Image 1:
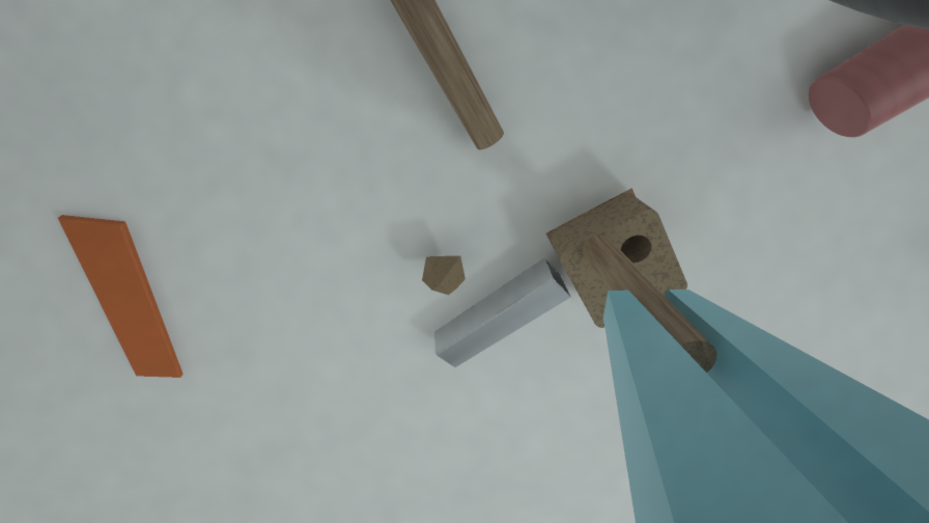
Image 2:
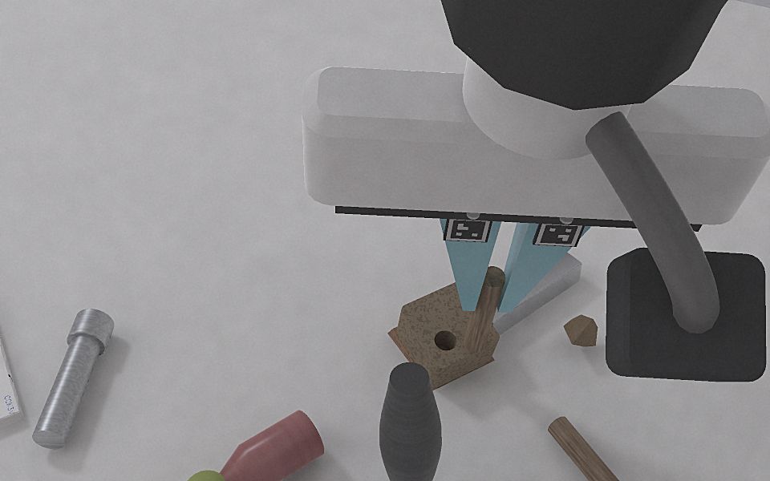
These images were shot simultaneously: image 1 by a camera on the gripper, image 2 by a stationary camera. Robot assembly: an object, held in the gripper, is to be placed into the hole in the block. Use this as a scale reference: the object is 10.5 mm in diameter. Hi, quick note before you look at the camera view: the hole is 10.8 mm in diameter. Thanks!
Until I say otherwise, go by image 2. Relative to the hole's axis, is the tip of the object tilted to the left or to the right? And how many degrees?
2 deg right
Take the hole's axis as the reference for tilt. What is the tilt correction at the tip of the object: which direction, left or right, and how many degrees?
Left, 2°
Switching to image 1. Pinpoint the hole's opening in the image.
[635, 249]
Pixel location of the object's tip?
[597, 248]
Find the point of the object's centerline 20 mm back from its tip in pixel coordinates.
[618, 273]
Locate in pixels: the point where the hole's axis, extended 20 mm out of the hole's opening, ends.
[659, 274]
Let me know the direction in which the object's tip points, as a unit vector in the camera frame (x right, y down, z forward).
[-0.01, -0.42, 0.91]
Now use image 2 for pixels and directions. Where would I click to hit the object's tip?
[474, 342]
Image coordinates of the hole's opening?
[445, 340]
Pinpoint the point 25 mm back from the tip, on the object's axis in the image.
[481, 317]
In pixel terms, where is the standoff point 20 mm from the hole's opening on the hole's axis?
[451, 320]
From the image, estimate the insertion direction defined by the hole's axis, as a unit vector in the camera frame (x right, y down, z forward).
[-0.09, 0.55, 0.83]
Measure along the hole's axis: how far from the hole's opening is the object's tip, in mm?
1.0 mm
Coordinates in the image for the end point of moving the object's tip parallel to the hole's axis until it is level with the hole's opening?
[474, 343]
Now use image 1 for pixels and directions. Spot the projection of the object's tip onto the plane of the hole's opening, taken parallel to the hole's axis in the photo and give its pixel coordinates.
[596, 247]
